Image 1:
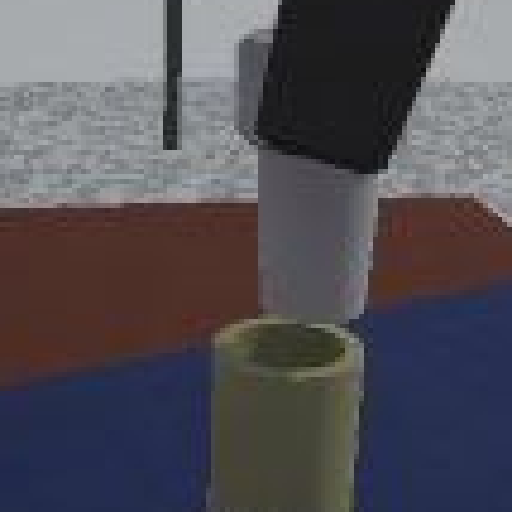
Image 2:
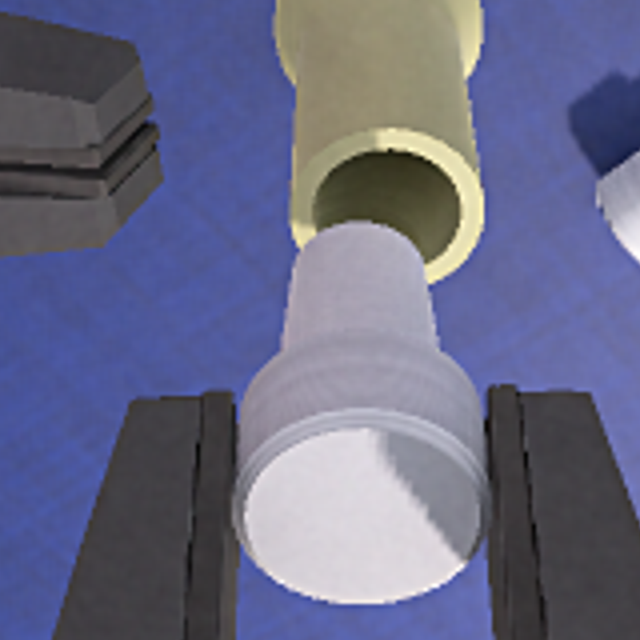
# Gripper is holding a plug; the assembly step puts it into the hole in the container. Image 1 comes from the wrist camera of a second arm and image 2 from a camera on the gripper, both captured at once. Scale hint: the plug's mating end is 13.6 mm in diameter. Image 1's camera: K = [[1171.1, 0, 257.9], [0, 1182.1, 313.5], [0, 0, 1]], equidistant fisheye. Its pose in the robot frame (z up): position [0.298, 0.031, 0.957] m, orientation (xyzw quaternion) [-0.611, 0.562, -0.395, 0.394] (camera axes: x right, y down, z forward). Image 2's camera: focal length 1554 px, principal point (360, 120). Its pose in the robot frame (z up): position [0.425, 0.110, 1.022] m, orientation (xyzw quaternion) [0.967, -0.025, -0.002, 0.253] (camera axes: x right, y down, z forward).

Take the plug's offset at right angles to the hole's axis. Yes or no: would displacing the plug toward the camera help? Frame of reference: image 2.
Yes
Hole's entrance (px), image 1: (288, 345)
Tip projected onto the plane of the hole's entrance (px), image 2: (358, 237)
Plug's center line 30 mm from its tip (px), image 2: (362, 516)
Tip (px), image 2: (358, 277)
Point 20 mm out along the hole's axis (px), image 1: (297, 182)
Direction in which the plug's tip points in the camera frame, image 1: [-0.04, 0.93, 0.38]
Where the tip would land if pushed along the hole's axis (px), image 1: (309, 356)
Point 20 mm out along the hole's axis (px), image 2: (393, 347)
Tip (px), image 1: (312, 303)
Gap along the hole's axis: 7 mm
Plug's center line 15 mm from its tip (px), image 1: (319, 176)
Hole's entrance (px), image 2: (387, 213)

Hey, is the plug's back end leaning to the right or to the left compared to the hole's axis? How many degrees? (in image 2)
0°

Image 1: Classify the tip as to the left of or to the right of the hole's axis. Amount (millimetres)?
Right, 2 mm
